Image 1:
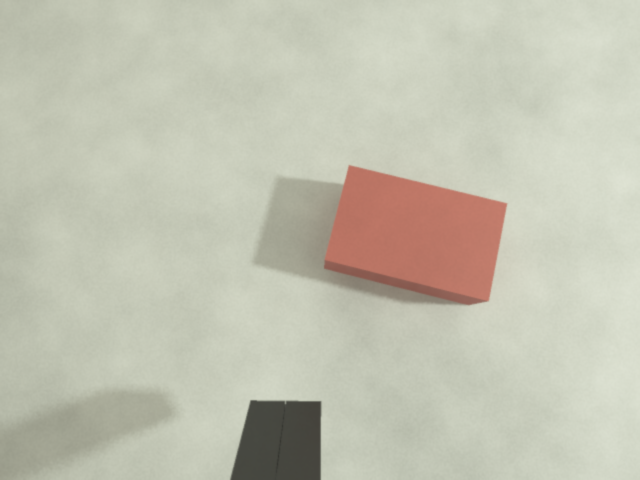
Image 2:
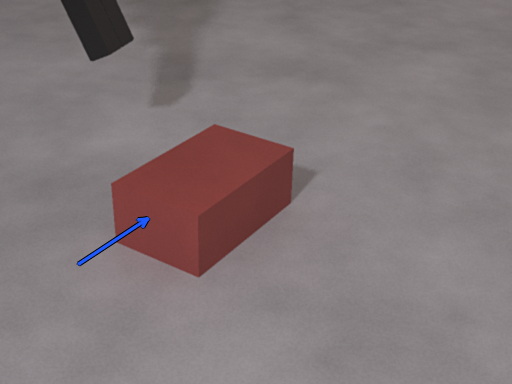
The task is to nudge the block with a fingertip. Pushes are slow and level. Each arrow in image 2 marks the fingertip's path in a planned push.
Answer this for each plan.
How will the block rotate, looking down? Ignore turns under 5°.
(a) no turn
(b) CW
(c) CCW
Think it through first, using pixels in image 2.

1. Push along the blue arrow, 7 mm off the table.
Center of mass: (207, 193)
Path: (79, 263) to (147, 218)
Looking along the push, its line passes 11 mm left of the center of mass.
Pushing on the left turns it clockwise.
Answer: b
